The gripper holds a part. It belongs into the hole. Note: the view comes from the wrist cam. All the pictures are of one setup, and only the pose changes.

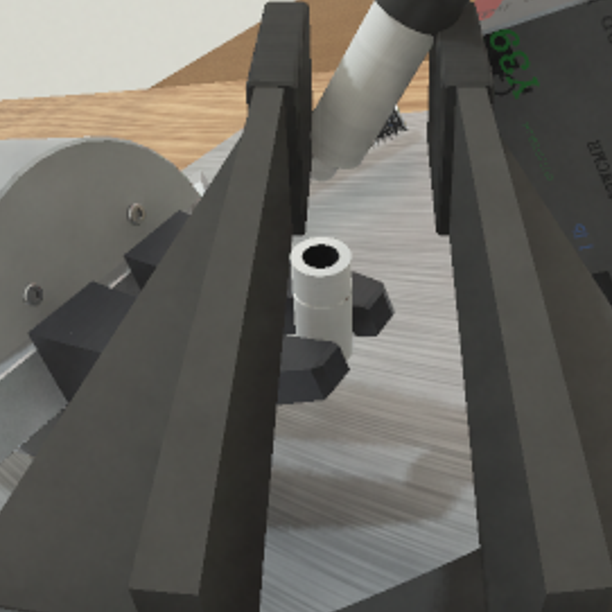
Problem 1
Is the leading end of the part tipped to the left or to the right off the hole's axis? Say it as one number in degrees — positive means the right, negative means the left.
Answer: -25.6
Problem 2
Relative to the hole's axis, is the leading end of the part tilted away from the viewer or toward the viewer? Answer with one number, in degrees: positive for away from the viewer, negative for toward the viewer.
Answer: 5.2
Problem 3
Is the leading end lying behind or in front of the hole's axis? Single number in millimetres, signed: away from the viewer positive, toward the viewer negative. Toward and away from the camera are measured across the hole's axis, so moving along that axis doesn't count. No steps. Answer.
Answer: 2.4

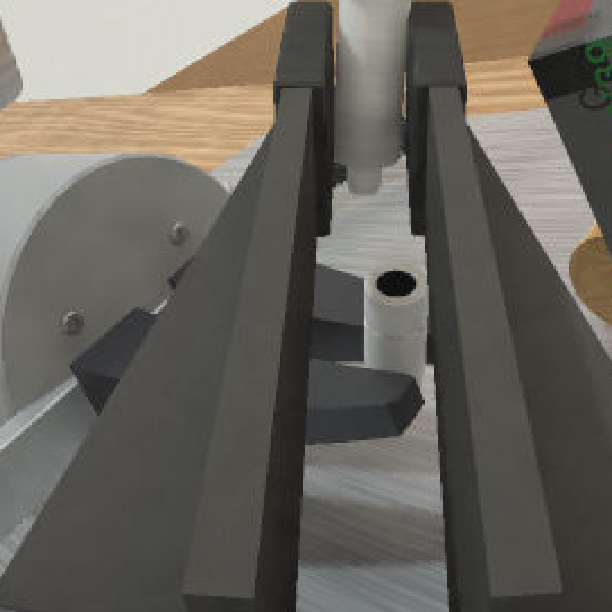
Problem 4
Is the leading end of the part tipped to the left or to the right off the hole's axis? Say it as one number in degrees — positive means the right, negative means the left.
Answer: -3.4
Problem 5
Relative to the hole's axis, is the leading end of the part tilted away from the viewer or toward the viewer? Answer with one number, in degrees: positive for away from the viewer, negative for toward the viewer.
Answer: -11.3
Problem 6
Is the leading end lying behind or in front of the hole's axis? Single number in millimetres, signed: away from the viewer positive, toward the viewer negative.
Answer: 8.9

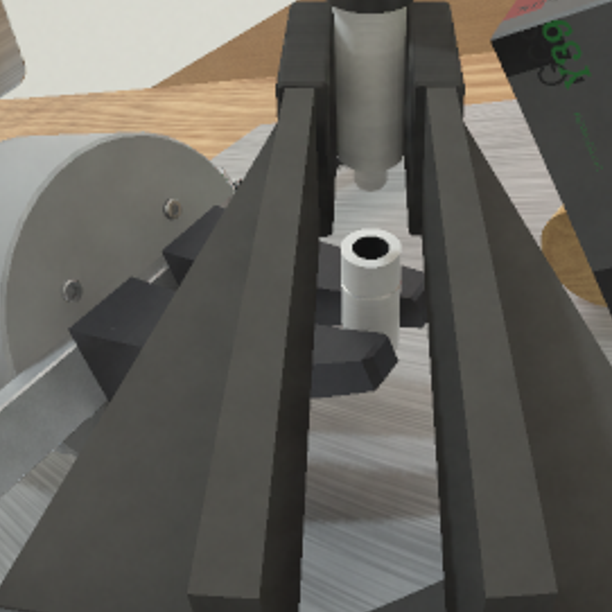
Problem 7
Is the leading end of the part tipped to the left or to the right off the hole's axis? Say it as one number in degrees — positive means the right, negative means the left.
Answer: 0.0
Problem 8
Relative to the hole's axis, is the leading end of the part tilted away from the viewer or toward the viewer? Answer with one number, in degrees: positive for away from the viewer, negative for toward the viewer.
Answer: 0.0
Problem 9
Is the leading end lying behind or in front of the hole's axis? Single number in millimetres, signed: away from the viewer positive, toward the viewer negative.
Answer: 0.0

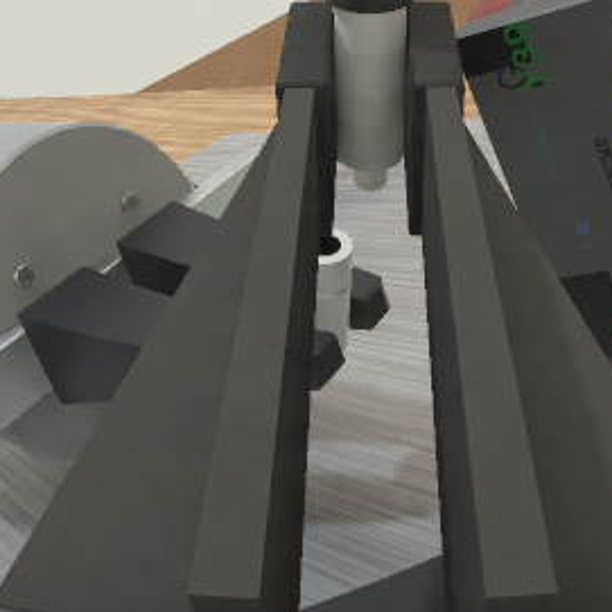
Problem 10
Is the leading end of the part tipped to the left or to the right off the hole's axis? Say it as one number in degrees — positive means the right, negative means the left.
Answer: 3.1
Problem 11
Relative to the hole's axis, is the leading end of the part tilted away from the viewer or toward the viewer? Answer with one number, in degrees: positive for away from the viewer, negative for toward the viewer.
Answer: 1.5
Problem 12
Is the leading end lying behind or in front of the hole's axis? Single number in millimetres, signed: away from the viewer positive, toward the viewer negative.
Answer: 0.4

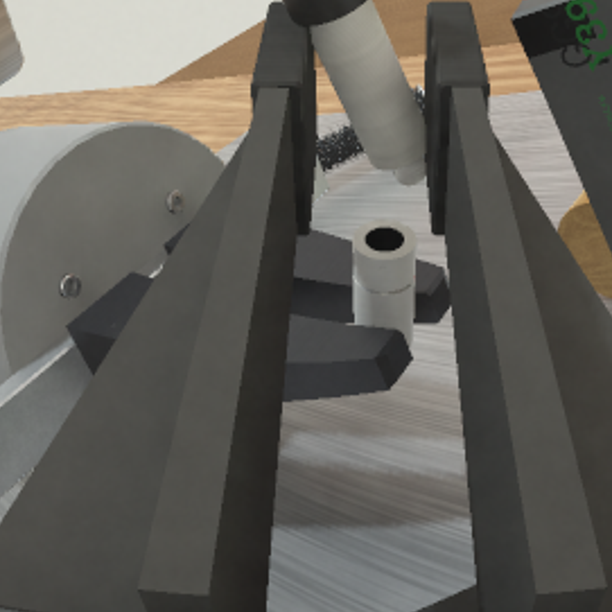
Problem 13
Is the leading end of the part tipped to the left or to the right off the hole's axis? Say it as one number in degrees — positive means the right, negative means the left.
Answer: 21.4
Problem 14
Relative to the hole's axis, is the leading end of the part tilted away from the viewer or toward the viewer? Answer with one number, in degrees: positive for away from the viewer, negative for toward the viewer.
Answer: 1.3
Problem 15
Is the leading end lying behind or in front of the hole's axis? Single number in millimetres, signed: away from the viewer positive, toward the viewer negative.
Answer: 5.6

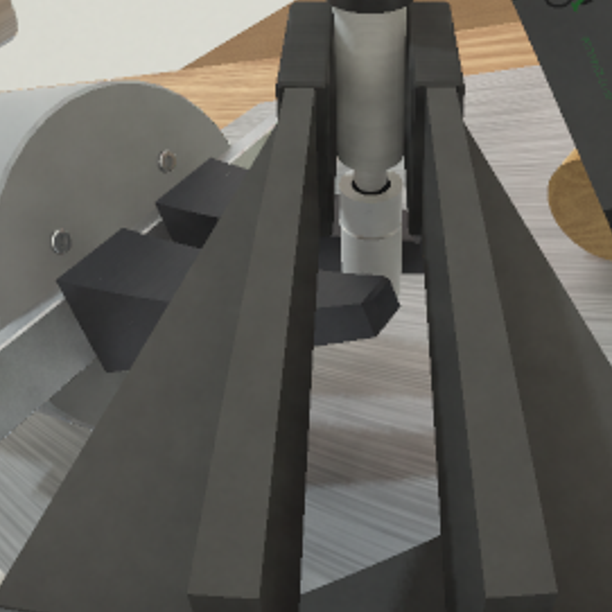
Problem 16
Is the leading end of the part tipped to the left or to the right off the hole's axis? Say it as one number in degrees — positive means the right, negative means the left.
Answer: -0.2
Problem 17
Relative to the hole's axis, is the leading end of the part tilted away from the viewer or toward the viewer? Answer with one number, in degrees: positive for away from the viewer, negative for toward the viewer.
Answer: 0.0
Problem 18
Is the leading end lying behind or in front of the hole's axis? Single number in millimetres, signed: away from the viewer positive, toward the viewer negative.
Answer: -0.1

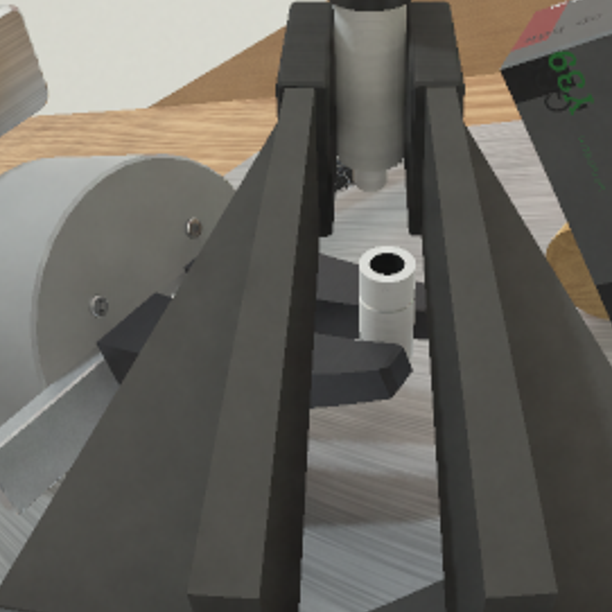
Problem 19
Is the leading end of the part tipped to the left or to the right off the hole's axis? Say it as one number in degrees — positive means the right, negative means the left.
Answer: 0.0
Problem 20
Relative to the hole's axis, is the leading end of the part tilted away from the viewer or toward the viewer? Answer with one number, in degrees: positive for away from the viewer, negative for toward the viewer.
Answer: 0.0
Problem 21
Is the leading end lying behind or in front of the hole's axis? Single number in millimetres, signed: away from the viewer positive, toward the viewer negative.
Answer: -6.9

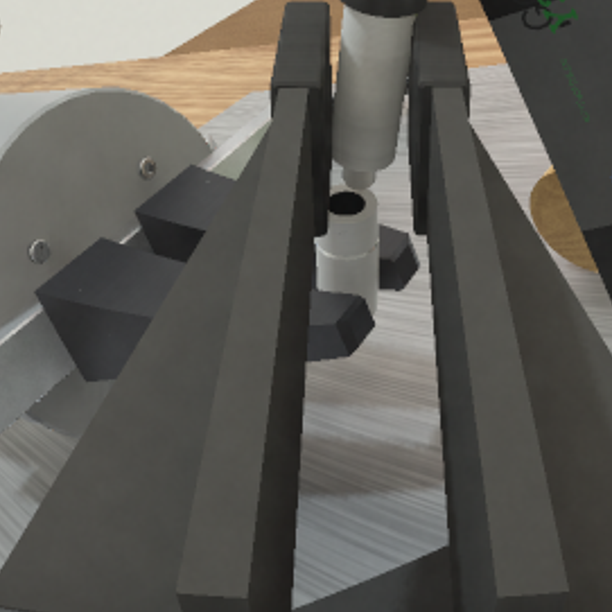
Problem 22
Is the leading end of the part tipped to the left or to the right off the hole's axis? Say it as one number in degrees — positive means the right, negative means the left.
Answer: -6.4
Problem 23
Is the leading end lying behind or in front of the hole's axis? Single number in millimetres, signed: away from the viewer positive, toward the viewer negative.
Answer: 3.2
